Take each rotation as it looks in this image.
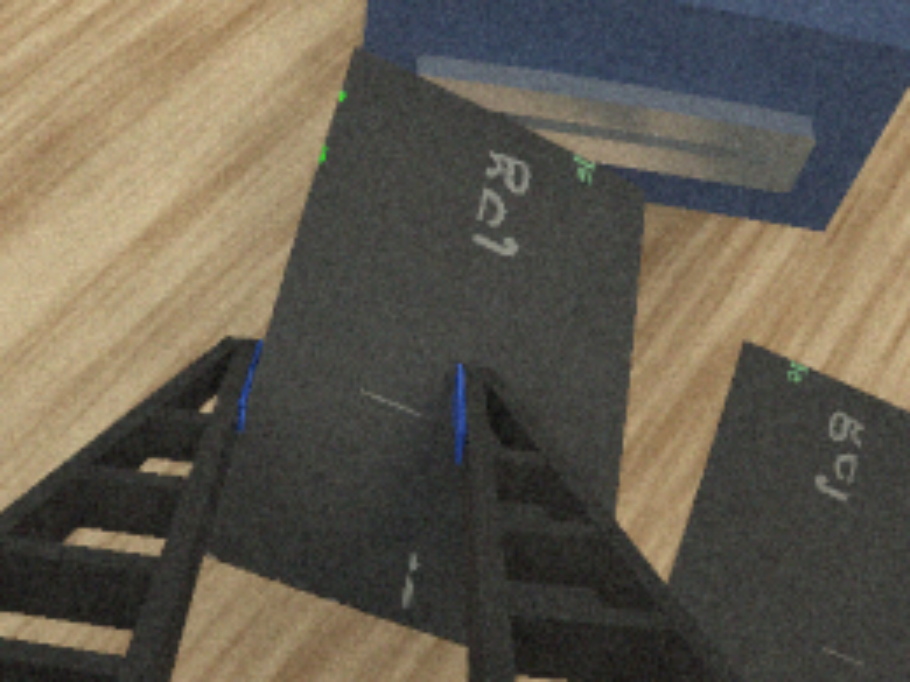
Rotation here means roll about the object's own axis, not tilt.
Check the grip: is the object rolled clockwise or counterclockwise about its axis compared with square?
Clockwise
